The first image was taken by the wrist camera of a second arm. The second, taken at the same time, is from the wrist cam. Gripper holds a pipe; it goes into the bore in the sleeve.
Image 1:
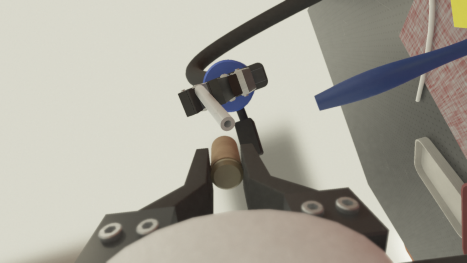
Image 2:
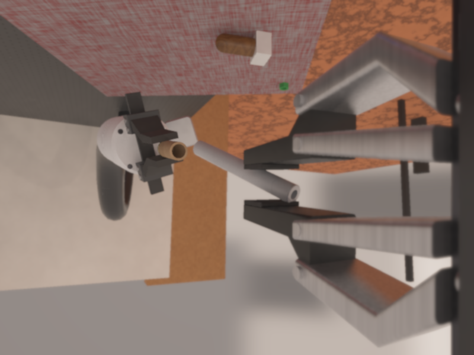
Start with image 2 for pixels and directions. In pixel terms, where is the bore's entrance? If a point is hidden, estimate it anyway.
[178, 151]
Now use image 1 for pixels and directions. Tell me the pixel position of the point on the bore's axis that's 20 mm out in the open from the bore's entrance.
[223, 135]
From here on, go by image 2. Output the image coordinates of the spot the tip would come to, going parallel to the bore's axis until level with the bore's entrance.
[181, 145]
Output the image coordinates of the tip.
[199, 148]
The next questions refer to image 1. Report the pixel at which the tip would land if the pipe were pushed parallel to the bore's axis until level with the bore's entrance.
[230, 141]
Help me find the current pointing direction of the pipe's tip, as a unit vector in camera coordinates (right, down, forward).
[0.34, 0.41, -0.84]
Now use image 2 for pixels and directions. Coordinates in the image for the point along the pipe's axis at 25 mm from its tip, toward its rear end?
[224, 160]
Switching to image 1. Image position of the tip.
[227, 124]
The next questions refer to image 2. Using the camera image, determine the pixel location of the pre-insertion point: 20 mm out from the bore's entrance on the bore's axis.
[189, 153]
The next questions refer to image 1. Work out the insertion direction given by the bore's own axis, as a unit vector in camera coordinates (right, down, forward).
[0.07, 0.32, -0.94]
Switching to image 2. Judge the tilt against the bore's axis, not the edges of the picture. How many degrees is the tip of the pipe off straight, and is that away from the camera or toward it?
13.7°, toward the camera
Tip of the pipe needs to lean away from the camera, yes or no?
Yes
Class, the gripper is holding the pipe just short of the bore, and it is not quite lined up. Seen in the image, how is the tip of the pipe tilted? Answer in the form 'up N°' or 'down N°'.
up 10.9°
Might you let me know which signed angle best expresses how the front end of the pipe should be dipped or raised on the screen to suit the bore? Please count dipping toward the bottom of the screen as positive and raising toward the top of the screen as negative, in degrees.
+10.9°
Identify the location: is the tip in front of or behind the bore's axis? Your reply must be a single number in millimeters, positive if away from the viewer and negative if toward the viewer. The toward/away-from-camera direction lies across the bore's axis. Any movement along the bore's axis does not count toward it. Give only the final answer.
2
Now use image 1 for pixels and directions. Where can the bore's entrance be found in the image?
[224, 148]
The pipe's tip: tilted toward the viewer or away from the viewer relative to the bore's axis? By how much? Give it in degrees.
9.1° away
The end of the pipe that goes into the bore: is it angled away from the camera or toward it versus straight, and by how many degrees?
Away from the camera, 9.1°
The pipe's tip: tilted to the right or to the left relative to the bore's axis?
Right
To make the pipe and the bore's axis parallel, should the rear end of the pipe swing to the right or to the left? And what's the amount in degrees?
15.0° right
